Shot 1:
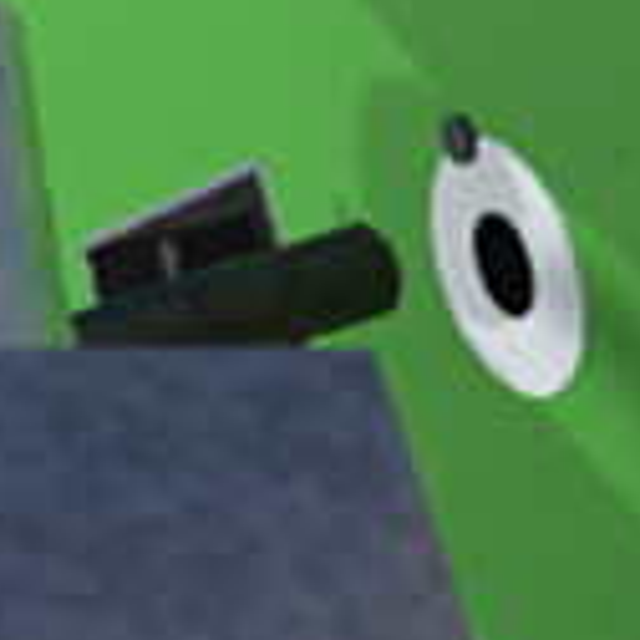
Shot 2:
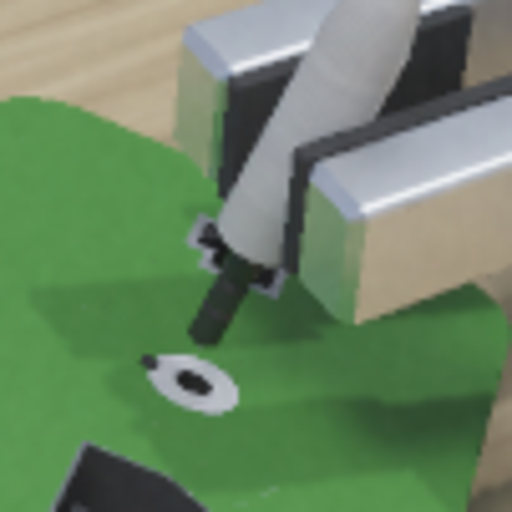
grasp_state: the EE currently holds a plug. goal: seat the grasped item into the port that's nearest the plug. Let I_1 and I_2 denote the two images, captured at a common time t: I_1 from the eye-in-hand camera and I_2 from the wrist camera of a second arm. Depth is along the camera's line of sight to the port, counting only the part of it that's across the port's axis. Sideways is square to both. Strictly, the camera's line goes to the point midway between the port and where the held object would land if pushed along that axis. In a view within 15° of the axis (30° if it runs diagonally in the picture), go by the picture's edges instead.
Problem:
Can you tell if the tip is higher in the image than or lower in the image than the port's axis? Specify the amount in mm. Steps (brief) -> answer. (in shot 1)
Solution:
Tip at [385, 263], port at [504, 264]
Gap along the axis ≈ 5.0 mm
Pushed straight in, it lands at [498, 237]
Its miss has a component of 27.5 px toward the top of the picture
Scale that way ≈ 27.68 px/mm
Offset = 27.5 / 27.68 = 1.0 mm
Answer: 1.0 mm higher
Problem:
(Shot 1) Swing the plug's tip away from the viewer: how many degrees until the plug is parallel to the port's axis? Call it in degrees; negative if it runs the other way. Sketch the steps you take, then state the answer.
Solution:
If it were straight, the plug would be seen about 61° from end-on
It's seen about 65° from end-on
Its tail end leans 65 - 61 = 4° away from the viewer, so its tip points toward the viewer
Answer: 4
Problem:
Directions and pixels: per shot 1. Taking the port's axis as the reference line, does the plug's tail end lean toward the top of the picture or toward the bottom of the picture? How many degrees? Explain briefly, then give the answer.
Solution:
Tip at [385, 263]
10 mm back along its center line: [148, 340]
If it were straight, that would be at [148, 318]
The difference has a component of 21.8 px toward the bottom of the picture
At about 29.13 px/mm, that's 21.8 / 29.13 = 0.7 mm
Its tail end leans asin(0.7 / 10) = 4° that way, so its tip points toward the top of the picture
Answer: 4° down
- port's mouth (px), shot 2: [193, 383]
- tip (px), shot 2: [201, 339]
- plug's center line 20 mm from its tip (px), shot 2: [282, 192]
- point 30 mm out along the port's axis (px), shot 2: [298, 143]
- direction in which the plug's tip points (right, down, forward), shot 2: [-0.47, 0.73, 0.50]
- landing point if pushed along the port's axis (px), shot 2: [184, 378]
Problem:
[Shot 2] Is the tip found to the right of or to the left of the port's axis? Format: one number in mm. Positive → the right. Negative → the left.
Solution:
-1.0
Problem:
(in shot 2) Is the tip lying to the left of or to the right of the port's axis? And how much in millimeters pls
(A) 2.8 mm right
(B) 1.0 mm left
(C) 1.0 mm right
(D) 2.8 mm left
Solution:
B
